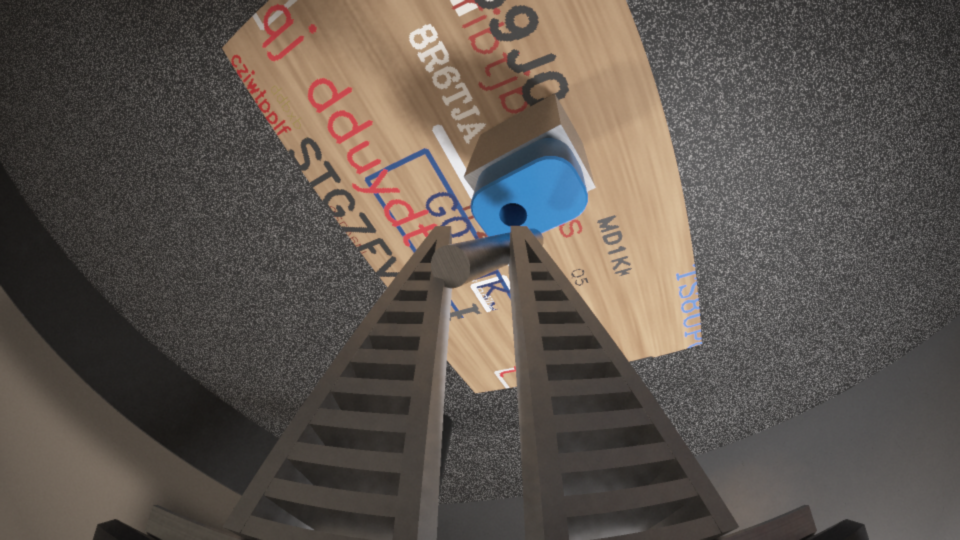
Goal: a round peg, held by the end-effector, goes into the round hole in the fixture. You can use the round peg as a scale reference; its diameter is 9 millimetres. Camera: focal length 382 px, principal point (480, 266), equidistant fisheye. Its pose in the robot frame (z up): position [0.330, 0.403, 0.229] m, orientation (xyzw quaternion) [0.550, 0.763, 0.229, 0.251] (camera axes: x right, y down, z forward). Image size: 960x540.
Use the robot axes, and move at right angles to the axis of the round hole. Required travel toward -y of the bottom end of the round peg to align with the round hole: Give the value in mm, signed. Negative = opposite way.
7.5

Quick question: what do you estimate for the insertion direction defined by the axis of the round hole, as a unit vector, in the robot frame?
[0.00, 0.00, -1.00]

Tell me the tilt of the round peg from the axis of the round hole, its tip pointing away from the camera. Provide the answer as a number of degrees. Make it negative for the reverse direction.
29

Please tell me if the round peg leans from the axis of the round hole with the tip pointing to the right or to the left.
Right

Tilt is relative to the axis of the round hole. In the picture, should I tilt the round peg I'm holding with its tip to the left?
Yes

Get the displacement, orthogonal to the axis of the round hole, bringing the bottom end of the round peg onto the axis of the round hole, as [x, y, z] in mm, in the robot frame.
[2.9, -7.5, 0.0]

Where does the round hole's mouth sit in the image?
(513, 215)

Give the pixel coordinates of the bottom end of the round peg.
(531, 240)

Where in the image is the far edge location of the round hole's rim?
(512, 226)

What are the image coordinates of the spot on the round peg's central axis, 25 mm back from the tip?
(511, 246)

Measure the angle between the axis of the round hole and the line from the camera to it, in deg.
31

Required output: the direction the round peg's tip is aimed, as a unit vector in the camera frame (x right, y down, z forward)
[0.37, -0.14, 0.92]

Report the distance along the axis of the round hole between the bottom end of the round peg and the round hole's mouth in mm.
18.1 mm

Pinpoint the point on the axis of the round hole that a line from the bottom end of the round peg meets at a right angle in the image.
(510, 240)

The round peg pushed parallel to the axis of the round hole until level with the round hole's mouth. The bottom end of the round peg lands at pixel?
(532, 215)
